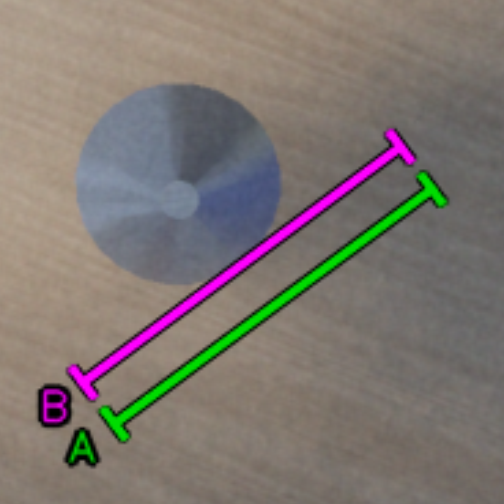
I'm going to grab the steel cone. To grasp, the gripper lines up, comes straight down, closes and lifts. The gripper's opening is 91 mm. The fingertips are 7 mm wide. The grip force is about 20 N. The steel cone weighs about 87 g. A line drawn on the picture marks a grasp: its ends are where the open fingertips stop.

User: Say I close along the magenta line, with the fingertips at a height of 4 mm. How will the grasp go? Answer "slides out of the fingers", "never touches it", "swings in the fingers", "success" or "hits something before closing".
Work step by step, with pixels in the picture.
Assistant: Open fingertips: (83, 382) and (400, 146)
Way in: clear.
Between the pads: nothing. They close 1 mm short of it.
Answer: never touches it
